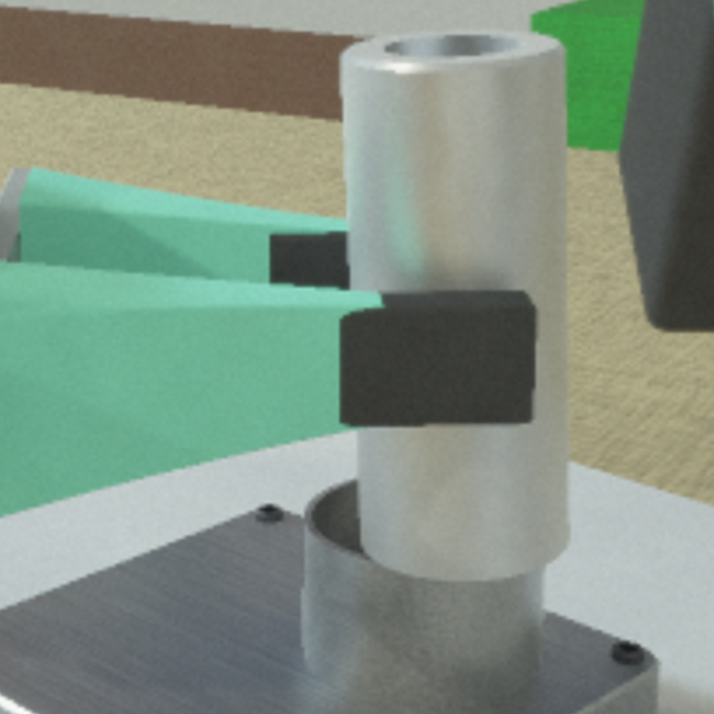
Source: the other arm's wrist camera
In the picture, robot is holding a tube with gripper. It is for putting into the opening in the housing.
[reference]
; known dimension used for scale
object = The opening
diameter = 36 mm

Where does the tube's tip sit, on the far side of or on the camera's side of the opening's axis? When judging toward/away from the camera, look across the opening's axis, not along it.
camera's side
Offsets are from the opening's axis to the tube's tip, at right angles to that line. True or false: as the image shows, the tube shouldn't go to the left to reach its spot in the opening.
False
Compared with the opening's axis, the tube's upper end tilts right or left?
left
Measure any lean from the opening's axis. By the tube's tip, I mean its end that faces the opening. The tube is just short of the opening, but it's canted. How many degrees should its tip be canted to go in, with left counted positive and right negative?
+3°
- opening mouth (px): (424, 516)
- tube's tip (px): (464, 536)
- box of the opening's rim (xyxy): [312, 474, 539, 563]
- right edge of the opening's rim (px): (538, 519)
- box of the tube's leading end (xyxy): [360, 496, 569, 581]
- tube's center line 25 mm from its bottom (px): (460, 378)
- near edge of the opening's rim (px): (422, 563)
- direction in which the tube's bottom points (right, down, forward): [0.05, 0.96, 0.27]
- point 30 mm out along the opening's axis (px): (428, 335)
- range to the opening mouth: 29.7 cm
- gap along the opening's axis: 3.3 mm
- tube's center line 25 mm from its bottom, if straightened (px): (468, 378)
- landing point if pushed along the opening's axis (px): (464, 556)
